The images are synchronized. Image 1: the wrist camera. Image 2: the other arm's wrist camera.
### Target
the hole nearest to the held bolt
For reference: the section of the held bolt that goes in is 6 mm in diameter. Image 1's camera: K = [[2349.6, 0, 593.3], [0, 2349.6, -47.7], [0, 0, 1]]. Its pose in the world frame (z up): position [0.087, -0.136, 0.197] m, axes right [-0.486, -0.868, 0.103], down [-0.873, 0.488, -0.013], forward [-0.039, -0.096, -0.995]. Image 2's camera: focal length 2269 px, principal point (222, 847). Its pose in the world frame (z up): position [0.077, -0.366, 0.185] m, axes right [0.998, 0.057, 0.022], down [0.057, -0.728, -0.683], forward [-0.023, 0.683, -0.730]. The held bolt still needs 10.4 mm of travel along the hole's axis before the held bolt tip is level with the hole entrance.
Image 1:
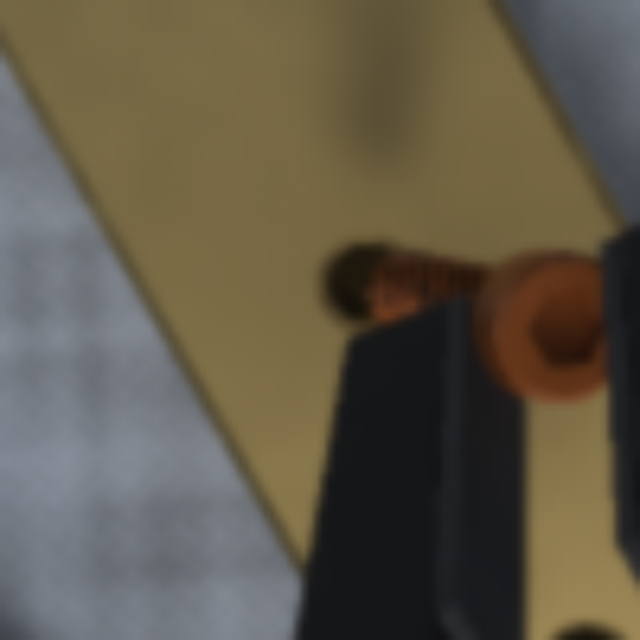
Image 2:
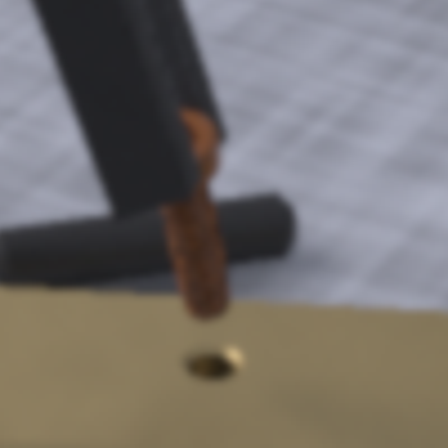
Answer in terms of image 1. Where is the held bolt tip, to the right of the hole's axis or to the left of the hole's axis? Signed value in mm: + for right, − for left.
2.7
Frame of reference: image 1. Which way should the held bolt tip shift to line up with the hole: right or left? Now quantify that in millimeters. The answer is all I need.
Left, 2.7 mm
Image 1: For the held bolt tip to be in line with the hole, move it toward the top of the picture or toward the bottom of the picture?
Down
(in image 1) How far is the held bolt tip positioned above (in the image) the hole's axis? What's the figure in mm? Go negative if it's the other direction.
0.8
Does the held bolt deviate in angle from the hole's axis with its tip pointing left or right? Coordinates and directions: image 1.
Left
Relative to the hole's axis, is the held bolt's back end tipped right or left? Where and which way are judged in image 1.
Right
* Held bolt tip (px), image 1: (406, 291)
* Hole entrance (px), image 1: (367, 284)
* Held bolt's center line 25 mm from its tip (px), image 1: (546, 323)
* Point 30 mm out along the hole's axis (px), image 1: (371, 345)
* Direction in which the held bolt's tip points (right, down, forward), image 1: [-0.42, 0.05, 0.91]
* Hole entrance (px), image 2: (212, 362)
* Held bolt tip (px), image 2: (207, 303)
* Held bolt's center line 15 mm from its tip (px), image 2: (191, 219)
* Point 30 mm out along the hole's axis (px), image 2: (217, 146)
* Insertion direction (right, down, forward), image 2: [-0.02, 0.68, 0.73]
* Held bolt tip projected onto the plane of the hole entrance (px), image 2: (206, 374)
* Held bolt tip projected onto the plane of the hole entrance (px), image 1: (403, 273)
